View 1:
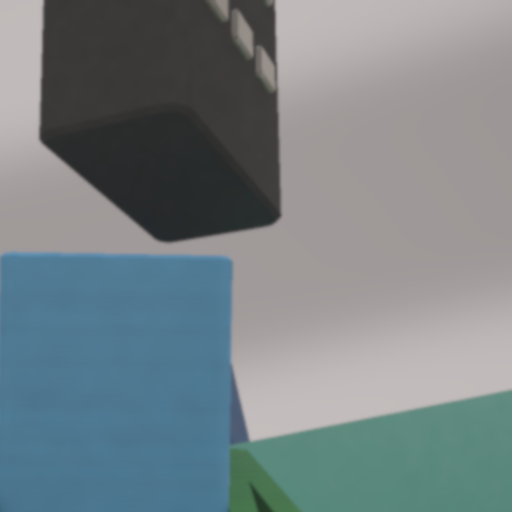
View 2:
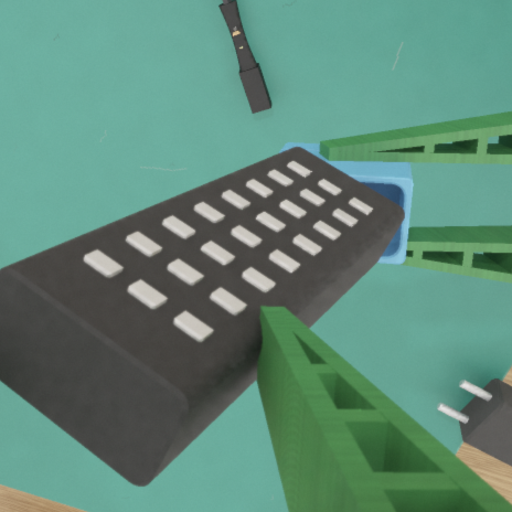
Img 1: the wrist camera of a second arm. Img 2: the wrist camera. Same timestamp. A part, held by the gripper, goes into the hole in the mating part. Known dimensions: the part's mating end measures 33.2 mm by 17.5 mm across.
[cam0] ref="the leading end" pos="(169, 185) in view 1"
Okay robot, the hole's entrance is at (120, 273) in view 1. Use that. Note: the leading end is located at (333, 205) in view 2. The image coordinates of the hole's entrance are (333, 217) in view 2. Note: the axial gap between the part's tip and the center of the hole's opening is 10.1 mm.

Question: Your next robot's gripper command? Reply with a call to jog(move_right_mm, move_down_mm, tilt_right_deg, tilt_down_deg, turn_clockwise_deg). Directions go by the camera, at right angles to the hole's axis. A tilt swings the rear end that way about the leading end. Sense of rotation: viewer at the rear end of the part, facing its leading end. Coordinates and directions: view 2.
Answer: jog(-0.5, 5.5, 14, -1, -25)
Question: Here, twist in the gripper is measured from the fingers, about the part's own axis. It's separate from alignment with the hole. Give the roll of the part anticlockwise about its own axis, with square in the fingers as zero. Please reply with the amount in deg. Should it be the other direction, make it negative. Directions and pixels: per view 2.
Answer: -24
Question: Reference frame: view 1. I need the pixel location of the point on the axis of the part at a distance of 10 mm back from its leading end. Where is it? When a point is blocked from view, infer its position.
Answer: (169, 106)
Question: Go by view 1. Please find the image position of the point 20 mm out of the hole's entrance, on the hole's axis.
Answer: (123, 98)
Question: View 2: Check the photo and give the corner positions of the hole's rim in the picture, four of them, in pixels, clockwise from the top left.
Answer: (268, 176), (405, 185), (398, 258), (264, 247)
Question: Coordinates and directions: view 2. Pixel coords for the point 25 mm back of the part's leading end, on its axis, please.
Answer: (299, 227)
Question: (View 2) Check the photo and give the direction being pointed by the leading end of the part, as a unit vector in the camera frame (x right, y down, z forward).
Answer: [0.49, -0.27, 0.83]
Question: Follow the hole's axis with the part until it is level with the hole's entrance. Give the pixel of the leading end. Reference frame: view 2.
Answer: (336, 197)
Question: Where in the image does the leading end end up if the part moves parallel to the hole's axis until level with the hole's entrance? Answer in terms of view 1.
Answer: (168, 274)
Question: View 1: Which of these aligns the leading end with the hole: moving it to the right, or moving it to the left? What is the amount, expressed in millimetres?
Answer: 5.5 mm left
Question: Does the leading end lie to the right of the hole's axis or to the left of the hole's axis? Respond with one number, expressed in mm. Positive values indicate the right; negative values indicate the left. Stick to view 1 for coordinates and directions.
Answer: 5.5
